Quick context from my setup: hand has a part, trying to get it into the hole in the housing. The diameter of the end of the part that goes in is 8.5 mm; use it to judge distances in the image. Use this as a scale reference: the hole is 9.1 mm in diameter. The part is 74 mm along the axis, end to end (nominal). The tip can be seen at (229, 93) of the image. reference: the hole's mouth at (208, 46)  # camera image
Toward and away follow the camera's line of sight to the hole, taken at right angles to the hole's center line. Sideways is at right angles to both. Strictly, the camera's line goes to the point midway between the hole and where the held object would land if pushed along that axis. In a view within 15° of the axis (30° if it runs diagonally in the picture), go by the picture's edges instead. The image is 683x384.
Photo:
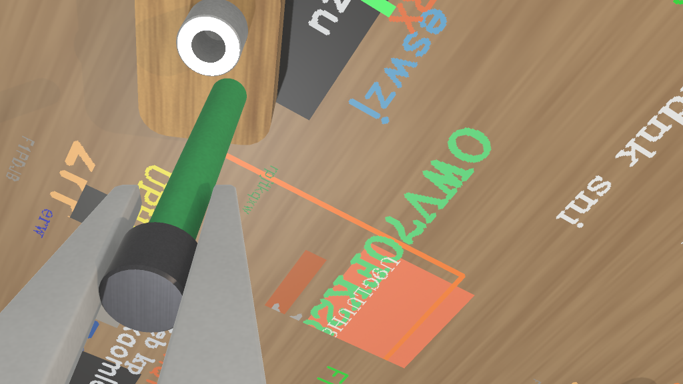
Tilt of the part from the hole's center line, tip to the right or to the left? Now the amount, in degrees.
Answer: 1° right
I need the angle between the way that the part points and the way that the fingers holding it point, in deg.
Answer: 3
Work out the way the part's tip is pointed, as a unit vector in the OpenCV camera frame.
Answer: [0.05, -0.55, 0.83]
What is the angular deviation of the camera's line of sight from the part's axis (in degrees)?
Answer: 28
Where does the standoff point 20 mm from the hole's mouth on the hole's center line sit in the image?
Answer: (193, 78)
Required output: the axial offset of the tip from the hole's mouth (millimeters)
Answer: 21.2
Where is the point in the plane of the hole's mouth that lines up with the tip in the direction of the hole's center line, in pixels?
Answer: (241, 58)
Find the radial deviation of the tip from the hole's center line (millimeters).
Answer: 9.2
